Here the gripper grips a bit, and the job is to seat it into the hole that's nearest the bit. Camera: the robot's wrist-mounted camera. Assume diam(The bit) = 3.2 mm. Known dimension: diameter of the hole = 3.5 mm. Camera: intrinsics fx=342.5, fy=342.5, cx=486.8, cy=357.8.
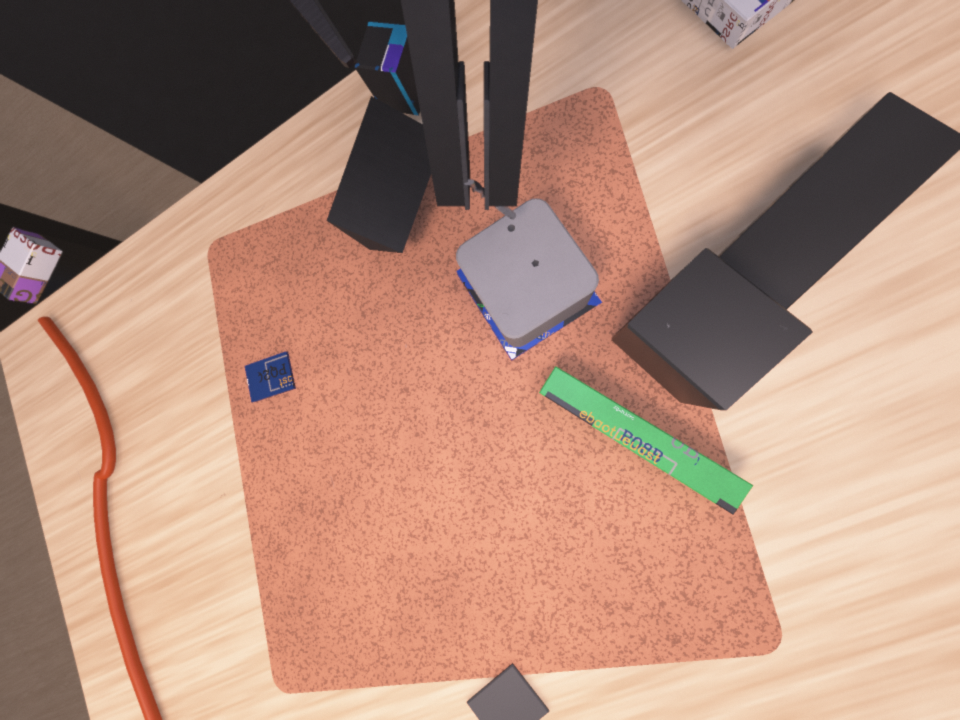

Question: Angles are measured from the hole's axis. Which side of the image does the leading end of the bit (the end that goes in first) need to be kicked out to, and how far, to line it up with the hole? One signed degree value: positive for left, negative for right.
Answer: 12°

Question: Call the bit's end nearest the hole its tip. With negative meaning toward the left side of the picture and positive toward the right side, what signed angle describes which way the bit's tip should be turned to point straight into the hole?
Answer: -12°

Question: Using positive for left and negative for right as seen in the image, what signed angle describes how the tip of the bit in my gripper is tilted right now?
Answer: -12°

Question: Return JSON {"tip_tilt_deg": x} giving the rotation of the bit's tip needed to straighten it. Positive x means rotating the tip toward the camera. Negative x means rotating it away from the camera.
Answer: {"tip_tilt_deg": 17}

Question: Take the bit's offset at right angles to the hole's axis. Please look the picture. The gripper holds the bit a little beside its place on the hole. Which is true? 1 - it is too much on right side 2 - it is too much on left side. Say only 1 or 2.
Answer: 1

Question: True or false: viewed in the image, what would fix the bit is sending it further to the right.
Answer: False

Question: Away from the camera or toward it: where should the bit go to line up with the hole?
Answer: Toward it

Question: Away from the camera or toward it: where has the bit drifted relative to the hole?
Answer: Away from it
